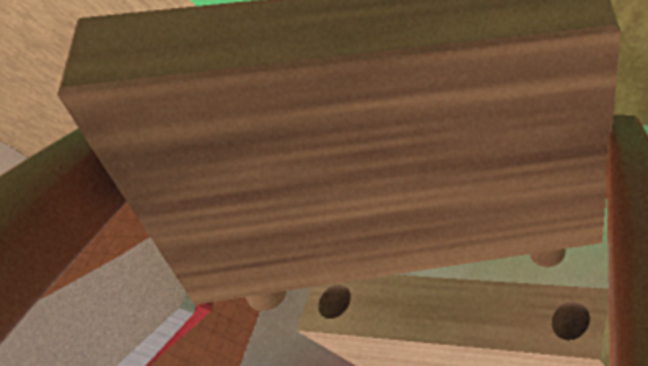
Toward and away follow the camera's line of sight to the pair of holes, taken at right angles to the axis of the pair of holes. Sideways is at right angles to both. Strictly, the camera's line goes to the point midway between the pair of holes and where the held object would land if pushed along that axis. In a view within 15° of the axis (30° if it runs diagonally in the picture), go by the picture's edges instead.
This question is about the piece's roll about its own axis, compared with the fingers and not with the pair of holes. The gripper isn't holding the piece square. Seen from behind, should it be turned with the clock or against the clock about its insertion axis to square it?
It should be turned with the clock.

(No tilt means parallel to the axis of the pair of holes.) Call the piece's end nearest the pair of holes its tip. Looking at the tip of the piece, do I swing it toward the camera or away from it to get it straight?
Toward

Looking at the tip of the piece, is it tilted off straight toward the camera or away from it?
Away

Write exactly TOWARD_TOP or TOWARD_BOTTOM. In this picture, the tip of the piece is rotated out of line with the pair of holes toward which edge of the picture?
TOWARD_BOTTOM

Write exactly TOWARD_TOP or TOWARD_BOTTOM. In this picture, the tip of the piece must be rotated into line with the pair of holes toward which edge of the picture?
TOWARD_TOP

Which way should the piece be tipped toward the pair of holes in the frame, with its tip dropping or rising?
rising

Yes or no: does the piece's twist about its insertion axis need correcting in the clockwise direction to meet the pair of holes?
Yes

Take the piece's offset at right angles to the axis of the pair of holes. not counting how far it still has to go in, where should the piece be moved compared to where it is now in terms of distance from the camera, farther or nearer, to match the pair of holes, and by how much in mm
nearer, 3 mm

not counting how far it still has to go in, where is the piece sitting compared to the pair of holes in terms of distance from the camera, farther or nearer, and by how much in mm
farther, 3 mm
